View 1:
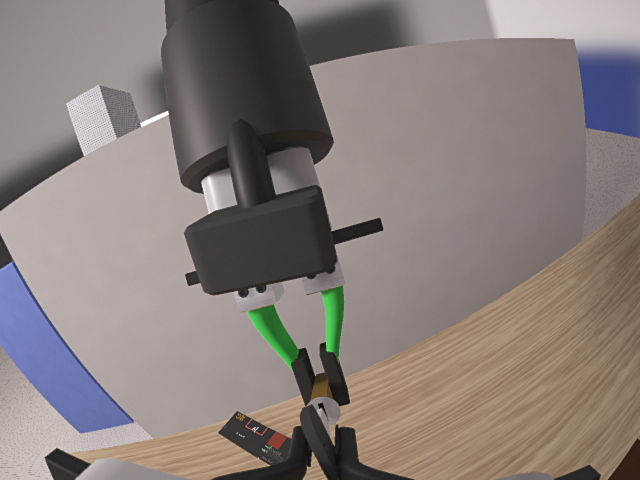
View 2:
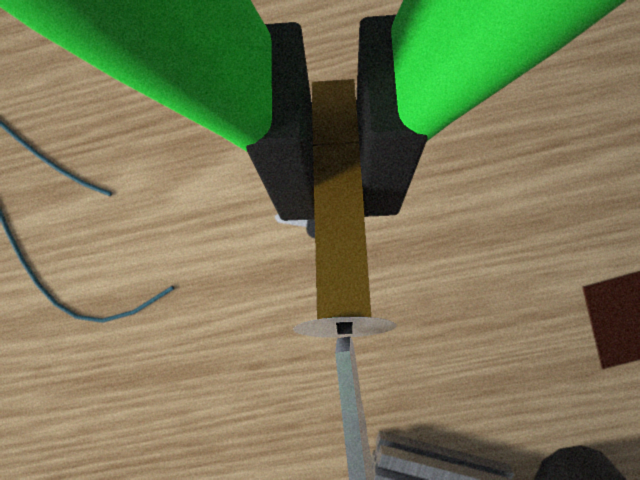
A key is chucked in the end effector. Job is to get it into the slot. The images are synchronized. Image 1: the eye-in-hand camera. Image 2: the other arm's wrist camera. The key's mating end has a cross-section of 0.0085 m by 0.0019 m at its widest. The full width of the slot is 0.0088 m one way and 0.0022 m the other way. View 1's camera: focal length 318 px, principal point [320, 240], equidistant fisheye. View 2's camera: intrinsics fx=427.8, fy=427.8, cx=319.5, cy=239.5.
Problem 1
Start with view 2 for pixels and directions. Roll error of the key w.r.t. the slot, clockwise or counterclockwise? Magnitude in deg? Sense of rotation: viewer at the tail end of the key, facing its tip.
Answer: Counterclockwise, 9°

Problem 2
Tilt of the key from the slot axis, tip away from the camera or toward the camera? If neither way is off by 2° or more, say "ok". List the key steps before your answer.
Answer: If it were straight, the key would be seen about 81° from end-on
It's seen about 71° from end-on
Its tail end leans 81 - 71 = 10° toward the camera, so its tip points away from the camera
=> Away

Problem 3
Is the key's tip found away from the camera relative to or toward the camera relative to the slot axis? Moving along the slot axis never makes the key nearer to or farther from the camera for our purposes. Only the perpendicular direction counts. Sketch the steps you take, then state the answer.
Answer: View 2: tip at [345, 340], slot at [344, 328]
View 1: tip at [323, 416], slot at [323, 412]
Let g be the gap along the axis, d the offset away from view 2's camera, and s the offset to the right in view 2
s ≈ 0.0 mm
In view 2 it looks 1.7 mm out along the axis: 0.98 g + 0.19 d = 1.7
In view 1 it looks 1.7 mm out along the axis: 0.4 g + 0.86 d - 0.33 s = 1.7
Solving: g = 1.5 mm, d = 1.3 mm
=> Away

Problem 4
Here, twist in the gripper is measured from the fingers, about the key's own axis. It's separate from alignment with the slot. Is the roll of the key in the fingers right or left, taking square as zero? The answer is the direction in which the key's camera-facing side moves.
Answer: Left

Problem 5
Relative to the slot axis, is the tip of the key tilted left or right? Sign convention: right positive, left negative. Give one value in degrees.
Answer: -4

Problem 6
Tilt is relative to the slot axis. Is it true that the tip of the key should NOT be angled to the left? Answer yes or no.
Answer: yes

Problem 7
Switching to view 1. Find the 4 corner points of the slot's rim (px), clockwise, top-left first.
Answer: [317, 403], [322, 402], [328, 420], [323, 421]

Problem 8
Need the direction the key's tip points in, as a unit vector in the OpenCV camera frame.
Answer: [0.02, 0.31, 0.95]

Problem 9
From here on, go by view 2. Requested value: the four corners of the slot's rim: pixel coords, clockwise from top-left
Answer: [335, 322], [352, 321], [352, 333], [337, 334]

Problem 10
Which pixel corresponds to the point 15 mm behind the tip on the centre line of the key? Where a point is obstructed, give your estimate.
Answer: [359, 457]

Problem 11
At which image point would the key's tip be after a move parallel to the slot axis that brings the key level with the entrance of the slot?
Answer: [344, 329]

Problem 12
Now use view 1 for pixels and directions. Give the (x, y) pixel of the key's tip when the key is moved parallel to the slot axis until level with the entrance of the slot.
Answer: [323, 414]

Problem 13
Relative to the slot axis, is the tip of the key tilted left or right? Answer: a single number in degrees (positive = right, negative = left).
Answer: -1
